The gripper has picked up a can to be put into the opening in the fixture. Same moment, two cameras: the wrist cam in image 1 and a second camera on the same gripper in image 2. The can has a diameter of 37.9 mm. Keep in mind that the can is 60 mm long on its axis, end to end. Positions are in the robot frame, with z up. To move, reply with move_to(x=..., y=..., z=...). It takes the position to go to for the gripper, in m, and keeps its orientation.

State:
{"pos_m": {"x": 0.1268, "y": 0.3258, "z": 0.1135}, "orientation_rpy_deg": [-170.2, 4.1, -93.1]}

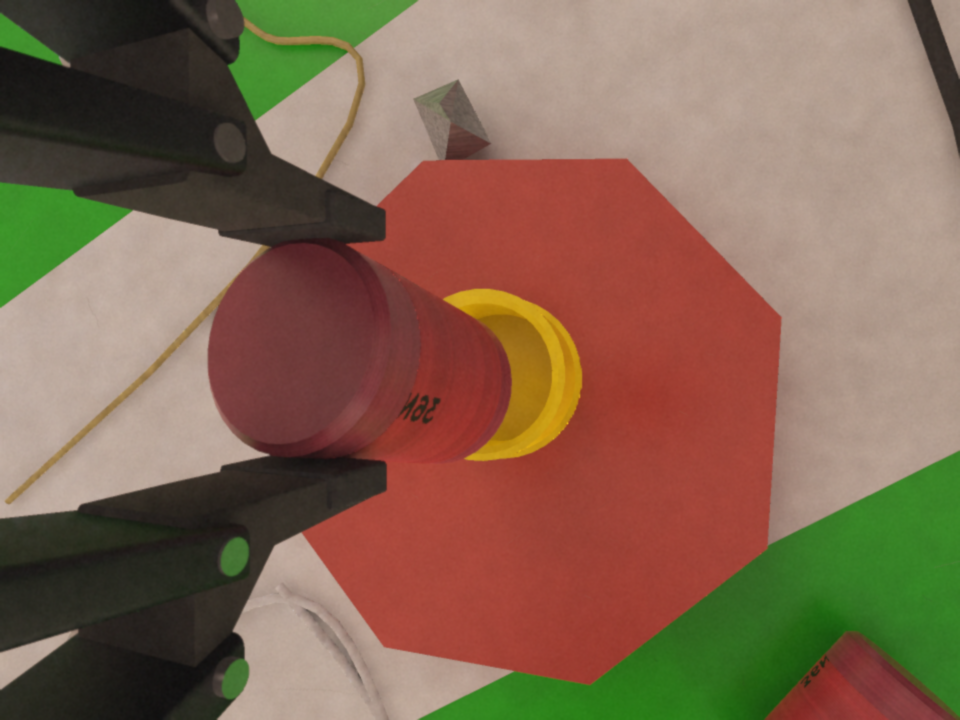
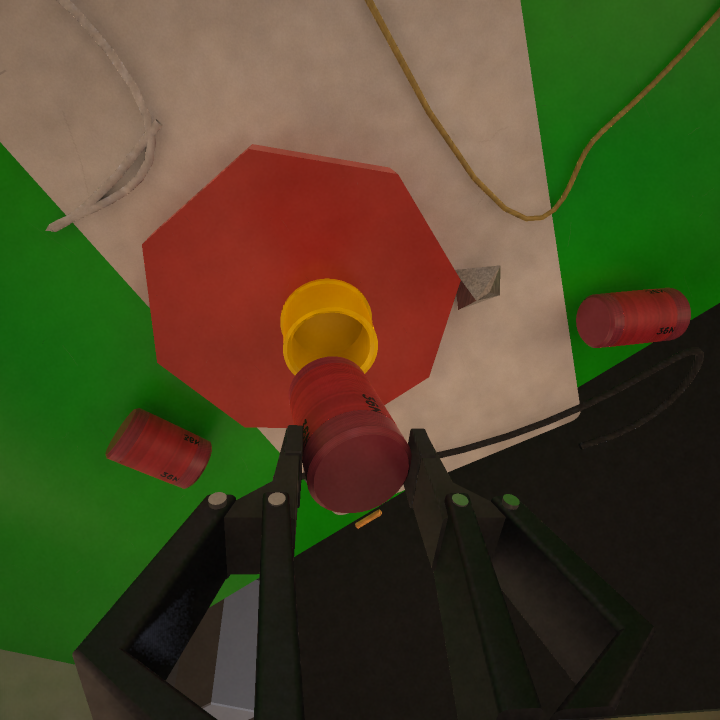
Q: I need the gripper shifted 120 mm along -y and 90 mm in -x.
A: move_to(x=0.0368, y=0.2058, z=0.1135)
